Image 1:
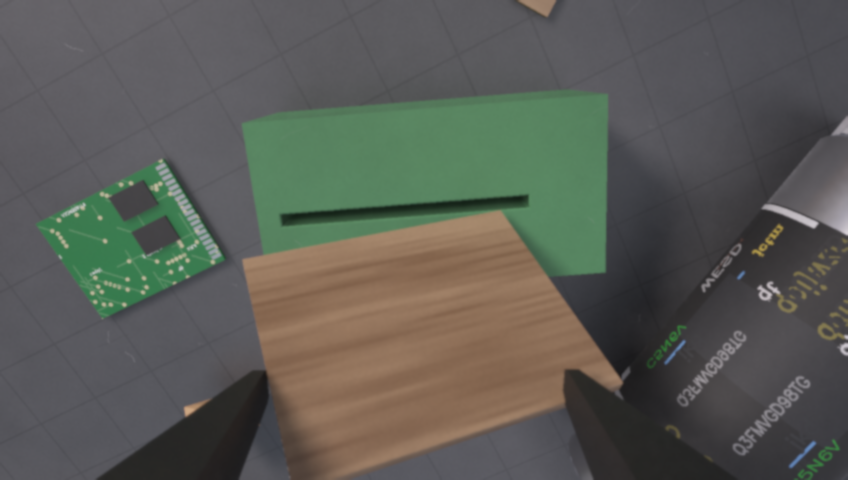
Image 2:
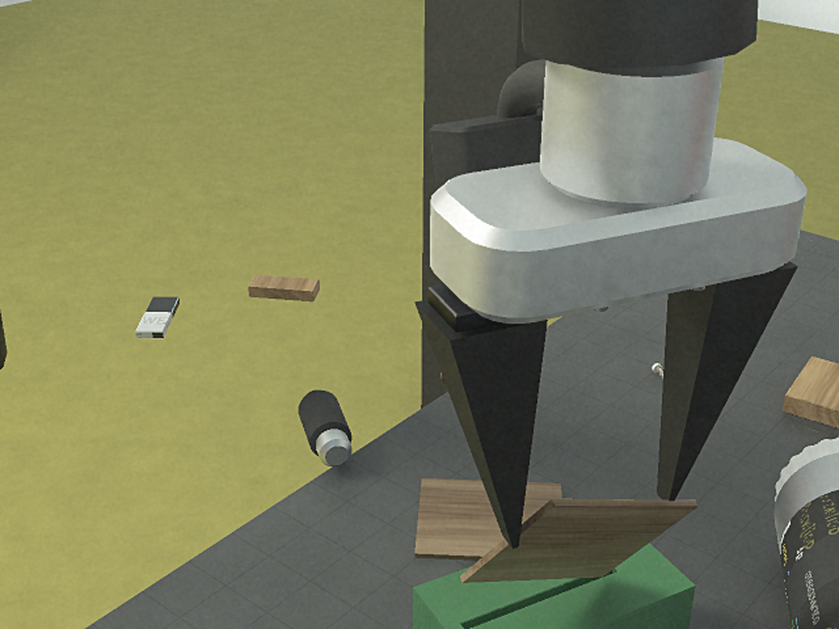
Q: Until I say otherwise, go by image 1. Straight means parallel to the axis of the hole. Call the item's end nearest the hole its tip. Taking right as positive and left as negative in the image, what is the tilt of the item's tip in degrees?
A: -21°
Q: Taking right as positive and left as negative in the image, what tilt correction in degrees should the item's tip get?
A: 21°
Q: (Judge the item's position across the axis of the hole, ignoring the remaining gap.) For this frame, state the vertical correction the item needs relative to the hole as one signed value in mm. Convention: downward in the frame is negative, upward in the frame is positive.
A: +3.1 mm
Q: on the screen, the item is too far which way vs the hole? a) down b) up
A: a
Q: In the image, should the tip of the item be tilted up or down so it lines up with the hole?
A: down
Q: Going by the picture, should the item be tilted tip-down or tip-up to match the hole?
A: tip-down
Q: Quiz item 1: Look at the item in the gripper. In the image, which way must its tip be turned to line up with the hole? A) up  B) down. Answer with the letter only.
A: B
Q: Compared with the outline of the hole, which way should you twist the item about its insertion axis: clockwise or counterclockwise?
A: Twist it counterclockwise.
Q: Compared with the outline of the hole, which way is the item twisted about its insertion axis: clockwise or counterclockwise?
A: It's twisted clockwise.
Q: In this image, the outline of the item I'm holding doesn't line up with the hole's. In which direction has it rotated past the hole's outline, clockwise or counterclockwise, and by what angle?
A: Clockwise, 5°.
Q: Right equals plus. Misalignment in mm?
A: -6.0 mm
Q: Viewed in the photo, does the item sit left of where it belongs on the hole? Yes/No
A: Yes
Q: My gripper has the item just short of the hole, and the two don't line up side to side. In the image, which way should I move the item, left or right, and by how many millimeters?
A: Right, 6.0 mm
